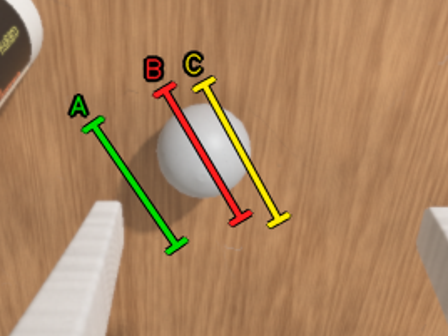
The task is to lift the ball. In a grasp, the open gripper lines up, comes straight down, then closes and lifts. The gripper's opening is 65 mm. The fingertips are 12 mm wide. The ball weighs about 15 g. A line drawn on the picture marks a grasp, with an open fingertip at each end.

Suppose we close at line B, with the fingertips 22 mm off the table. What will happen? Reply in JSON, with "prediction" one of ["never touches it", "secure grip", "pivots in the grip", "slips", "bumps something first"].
{"prediction": "secure grip"}
